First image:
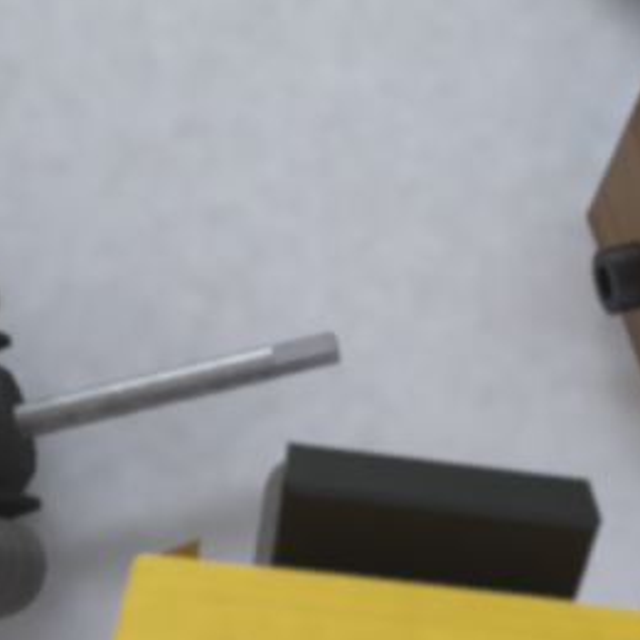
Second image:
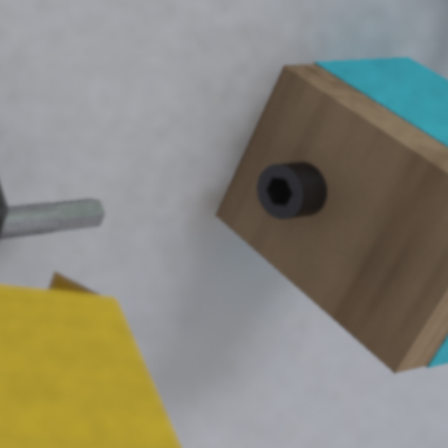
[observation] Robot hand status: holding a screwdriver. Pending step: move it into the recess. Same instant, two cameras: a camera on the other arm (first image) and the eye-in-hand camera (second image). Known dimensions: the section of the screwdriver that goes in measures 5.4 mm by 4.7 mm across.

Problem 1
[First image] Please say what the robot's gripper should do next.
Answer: It's lined up and straight, so guide it straight in.
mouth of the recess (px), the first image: [604, 282]
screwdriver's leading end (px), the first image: [337, 346]
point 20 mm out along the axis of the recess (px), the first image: [484, 311]
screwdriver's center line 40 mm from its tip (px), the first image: [79, 408]
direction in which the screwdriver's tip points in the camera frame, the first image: [0.97, -0.24, 0.10]
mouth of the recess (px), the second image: [279, 191]
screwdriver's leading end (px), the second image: [96, 212]
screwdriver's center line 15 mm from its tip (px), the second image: [25, 220]
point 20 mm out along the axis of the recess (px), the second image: [200, 201]
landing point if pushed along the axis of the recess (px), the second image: [278, 190]
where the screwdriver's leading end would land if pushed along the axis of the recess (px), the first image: [604, 282]
